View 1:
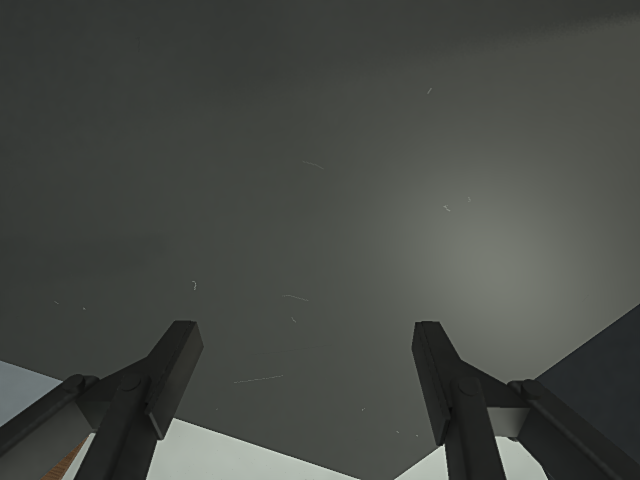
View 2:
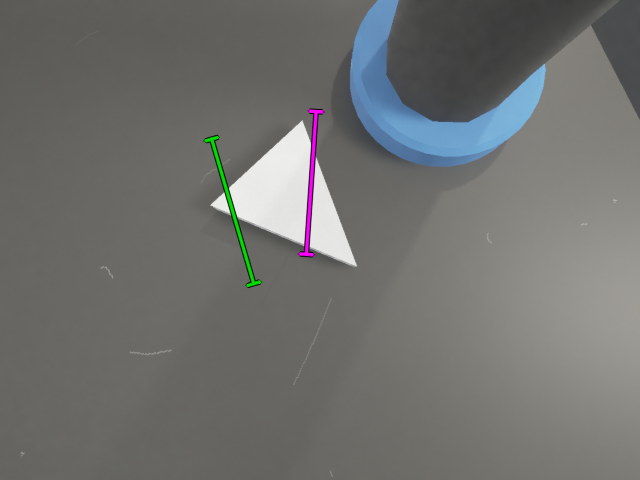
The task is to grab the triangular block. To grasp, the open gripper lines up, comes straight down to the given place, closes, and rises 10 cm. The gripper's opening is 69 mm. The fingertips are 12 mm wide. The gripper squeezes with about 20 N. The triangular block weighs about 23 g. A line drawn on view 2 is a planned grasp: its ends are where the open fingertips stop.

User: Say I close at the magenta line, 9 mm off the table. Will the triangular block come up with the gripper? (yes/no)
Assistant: yes

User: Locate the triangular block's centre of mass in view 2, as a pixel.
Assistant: (290, 199)
